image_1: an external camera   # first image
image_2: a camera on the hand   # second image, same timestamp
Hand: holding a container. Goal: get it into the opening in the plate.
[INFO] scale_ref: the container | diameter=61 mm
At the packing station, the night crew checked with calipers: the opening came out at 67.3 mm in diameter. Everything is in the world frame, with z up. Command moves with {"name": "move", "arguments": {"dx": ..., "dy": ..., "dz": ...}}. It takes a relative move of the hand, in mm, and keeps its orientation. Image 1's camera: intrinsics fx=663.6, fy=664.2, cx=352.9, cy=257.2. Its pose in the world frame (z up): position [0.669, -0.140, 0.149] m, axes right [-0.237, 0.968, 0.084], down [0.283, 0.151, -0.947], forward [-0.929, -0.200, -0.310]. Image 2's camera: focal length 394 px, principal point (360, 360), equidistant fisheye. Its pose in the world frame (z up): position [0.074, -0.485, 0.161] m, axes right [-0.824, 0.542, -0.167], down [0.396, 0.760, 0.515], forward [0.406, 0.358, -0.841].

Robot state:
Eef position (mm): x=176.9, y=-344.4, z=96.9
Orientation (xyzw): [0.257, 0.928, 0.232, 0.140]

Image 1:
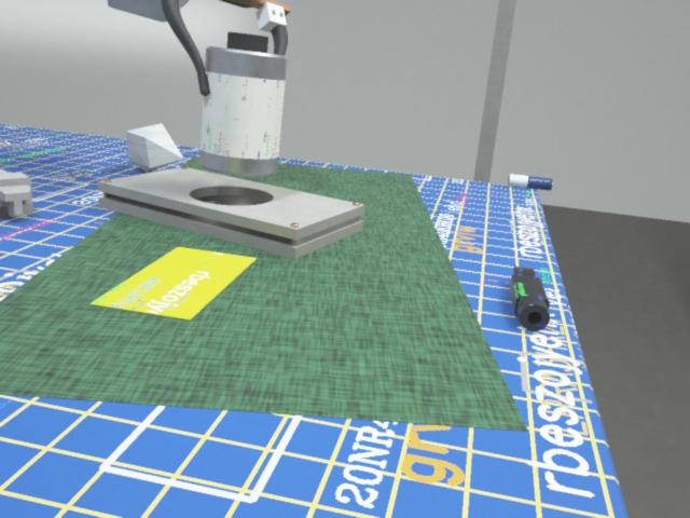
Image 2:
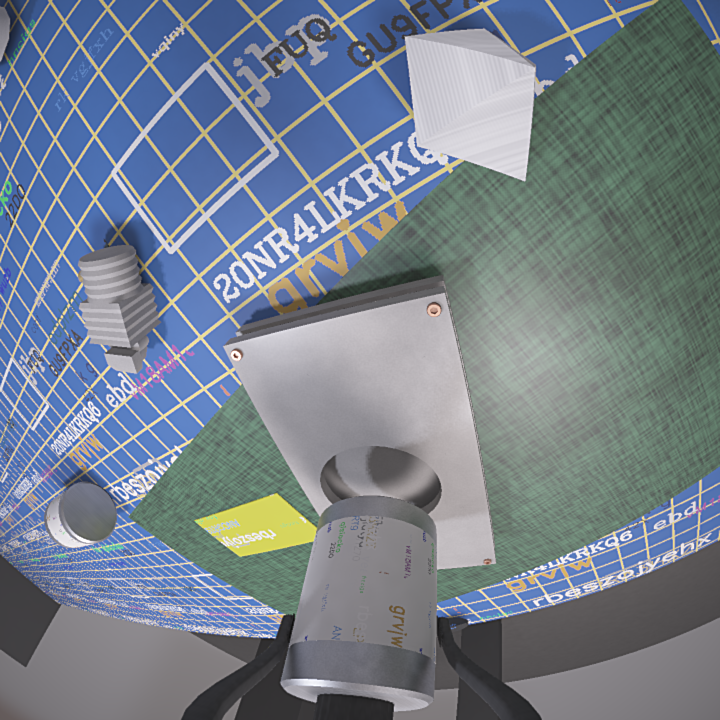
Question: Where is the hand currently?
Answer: x=176.9, y=-344.4, z=96.9
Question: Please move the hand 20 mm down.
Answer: {"name": "move", "arguments": {"dx": 0.0, "dy": 0.0, "dz": -20.0}}
